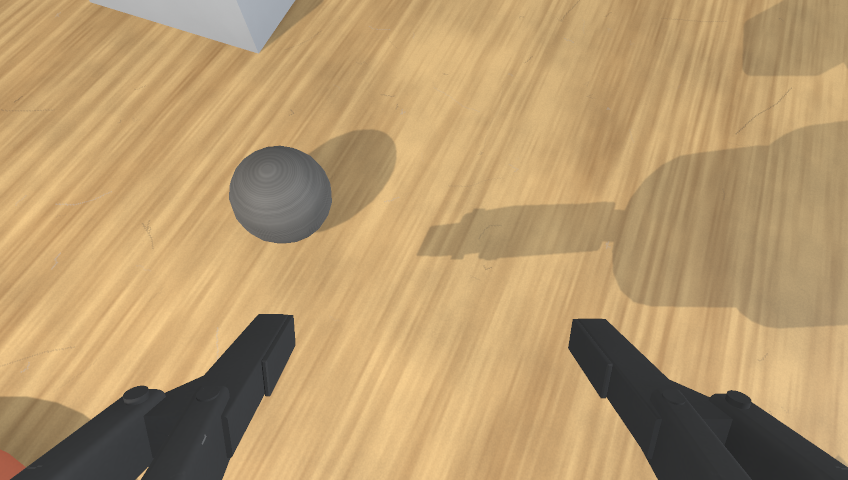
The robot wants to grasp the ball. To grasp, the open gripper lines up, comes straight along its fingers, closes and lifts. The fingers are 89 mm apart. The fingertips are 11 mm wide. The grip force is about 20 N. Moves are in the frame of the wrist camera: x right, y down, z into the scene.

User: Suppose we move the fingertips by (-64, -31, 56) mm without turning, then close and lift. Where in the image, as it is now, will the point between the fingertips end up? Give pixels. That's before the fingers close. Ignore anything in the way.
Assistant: (292, 236)

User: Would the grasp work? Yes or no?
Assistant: No

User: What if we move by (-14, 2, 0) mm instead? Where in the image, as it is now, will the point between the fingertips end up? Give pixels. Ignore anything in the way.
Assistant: (389, 338)

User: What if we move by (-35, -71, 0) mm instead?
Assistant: (326, 110)

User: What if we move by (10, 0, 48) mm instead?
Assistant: (454, 307)

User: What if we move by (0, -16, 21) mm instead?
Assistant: (432, 277)
